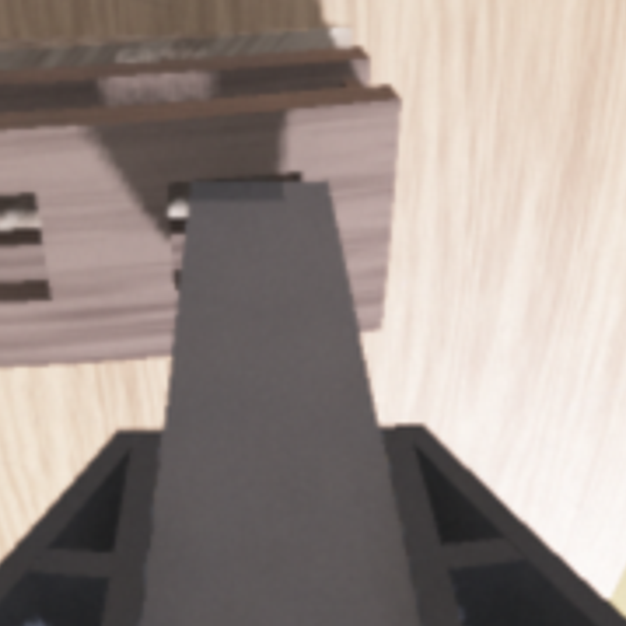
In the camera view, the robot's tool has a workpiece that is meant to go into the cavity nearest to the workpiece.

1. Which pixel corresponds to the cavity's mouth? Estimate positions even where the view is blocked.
(237, 233)

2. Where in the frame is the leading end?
(259, 239)

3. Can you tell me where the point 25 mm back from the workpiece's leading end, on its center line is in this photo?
(263, 333)

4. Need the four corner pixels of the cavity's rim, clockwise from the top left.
(167, 183), (303, 170), (300, 277), (174, 291)

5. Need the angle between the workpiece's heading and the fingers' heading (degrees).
0

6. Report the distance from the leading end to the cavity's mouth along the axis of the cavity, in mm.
4.7

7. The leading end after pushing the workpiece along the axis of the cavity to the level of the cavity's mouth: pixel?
(254, 222)

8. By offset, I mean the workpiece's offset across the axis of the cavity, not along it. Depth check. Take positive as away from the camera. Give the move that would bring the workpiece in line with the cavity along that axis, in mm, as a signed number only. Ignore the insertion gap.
+1.1

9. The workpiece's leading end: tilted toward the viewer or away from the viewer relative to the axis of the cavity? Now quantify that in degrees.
7 deg away

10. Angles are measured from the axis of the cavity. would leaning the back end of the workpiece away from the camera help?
yes
